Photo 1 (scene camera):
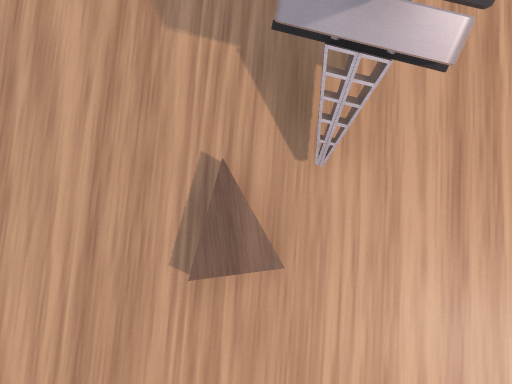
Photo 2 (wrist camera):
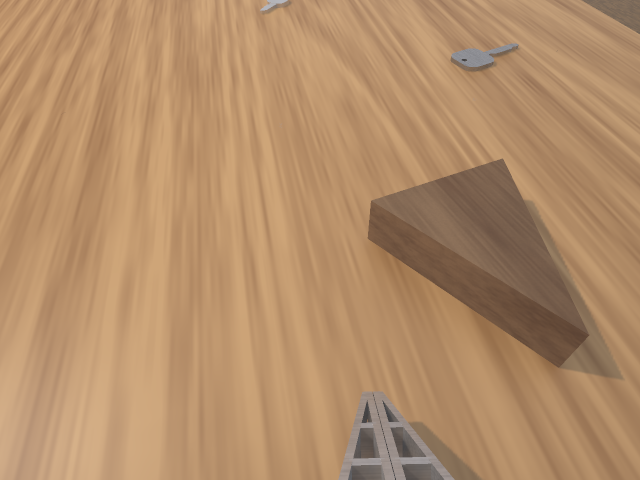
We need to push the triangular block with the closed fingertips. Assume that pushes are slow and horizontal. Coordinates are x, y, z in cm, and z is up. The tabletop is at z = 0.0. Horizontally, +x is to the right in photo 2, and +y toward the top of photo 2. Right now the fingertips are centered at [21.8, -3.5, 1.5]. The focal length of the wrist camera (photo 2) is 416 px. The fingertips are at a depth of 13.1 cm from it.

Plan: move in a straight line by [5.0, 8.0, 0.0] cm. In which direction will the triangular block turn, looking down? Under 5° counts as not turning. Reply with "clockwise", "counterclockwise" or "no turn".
clockwise
